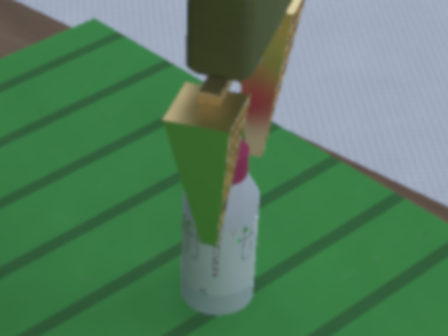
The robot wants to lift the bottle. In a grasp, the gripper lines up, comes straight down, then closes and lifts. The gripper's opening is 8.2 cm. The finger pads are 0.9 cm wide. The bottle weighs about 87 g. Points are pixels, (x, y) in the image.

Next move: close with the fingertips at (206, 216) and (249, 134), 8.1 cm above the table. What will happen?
It's held firmly, and lifts cleanly.
